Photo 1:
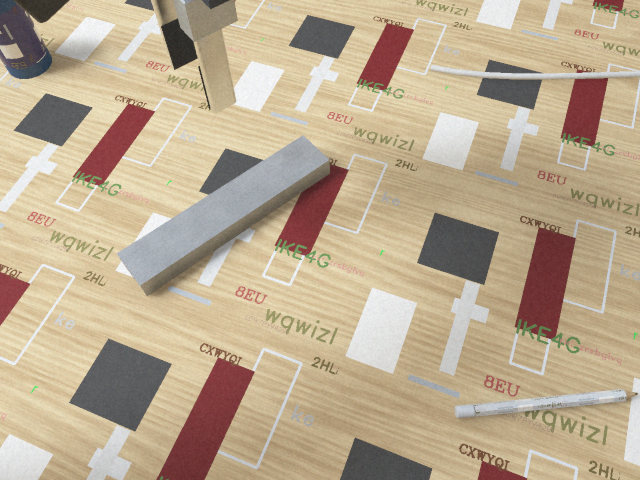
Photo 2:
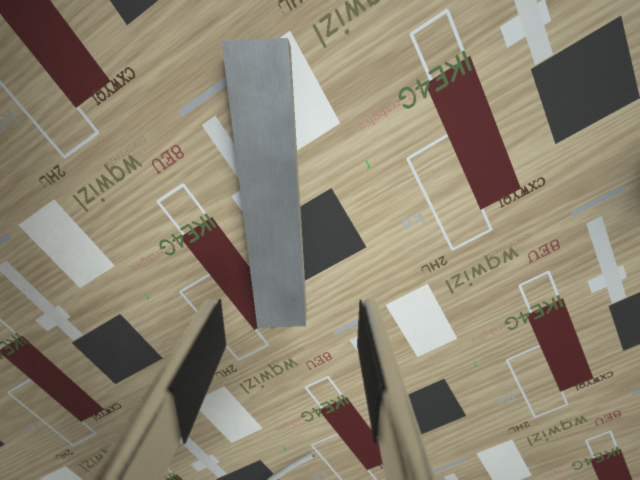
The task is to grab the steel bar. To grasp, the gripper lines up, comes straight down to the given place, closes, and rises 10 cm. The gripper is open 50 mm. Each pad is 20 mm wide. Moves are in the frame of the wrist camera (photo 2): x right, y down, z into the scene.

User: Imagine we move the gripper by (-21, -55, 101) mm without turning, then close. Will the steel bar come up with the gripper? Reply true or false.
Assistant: false

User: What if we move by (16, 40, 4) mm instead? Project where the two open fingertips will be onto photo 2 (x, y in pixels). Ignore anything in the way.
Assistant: (269, 424) and (398, 424)

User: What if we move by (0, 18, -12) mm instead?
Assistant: (212, 386) and (362, 386)

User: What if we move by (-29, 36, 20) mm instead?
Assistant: (171, 393) and (285, 393)

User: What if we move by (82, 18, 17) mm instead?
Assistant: (428, 354) and (545, 354)

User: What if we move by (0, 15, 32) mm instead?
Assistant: (244, 336) and (349, 336)

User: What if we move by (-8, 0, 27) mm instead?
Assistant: (224, 307) and (333, 307)

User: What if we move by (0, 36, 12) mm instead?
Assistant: (233, 402) and (354, 402)

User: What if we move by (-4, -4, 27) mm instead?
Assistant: (234, 299) and (342, 299)
